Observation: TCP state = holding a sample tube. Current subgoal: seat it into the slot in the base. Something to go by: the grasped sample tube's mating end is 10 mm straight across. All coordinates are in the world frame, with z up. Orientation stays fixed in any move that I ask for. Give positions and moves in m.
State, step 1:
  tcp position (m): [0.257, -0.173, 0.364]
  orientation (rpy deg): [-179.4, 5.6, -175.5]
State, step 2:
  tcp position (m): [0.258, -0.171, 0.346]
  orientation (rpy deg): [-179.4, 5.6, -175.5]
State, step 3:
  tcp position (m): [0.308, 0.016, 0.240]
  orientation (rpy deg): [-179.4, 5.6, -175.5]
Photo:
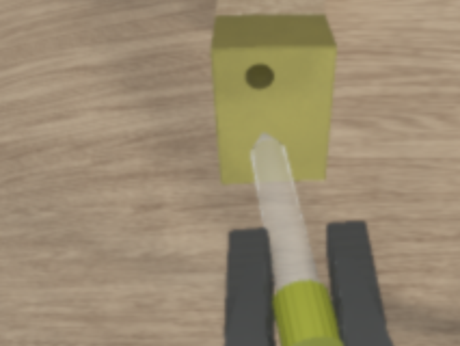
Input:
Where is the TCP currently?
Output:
[0.308, 0.016, 0.240]
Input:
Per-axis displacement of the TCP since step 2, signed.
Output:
[0.050, 0.187, -0.106]
